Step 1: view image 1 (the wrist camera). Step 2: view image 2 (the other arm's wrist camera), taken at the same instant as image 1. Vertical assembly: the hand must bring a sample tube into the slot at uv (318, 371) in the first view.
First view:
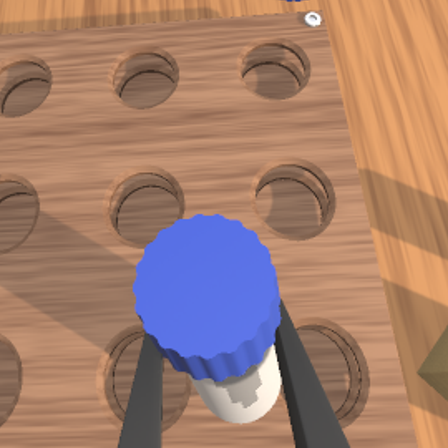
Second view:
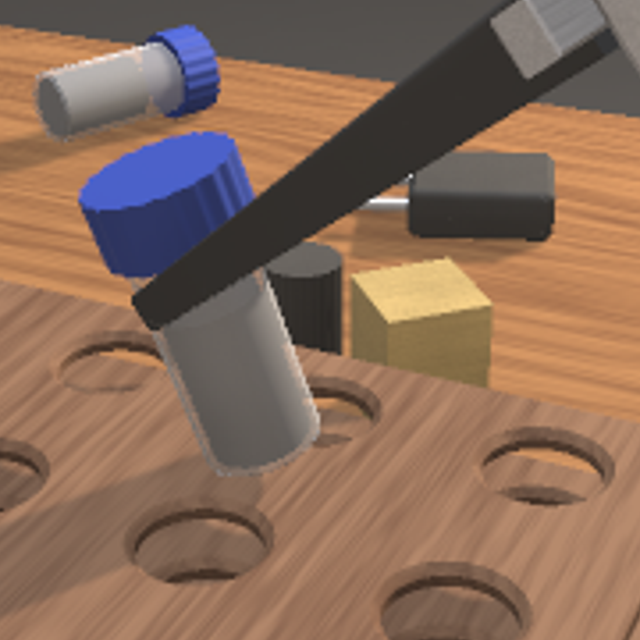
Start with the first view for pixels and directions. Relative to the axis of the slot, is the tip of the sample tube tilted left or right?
right
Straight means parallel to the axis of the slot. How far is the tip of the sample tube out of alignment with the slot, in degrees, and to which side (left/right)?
7 degrees, right
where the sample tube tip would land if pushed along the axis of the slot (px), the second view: (265, 464)
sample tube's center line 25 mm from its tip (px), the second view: (224, 342)
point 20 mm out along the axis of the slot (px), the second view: (314, 330)
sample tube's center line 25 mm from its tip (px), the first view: (226, 343)
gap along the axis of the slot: 5.1 mm
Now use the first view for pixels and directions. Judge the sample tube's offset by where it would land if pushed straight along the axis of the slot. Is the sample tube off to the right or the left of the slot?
It's off to the left.
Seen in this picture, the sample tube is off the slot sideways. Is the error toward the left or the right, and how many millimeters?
Toward the left, 23.9 mm
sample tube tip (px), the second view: (264, 444)
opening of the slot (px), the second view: (315, 409)
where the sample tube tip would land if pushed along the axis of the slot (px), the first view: (238, 374)
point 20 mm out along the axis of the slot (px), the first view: (328, 370)
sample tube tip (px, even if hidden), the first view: (238, 373)
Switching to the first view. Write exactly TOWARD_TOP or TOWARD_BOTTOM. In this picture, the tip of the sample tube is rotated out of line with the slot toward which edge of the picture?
TOWARD_BOTTOM
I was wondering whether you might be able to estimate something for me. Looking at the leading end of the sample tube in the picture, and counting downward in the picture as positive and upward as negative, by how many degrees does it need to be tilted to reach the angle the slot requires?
-16°
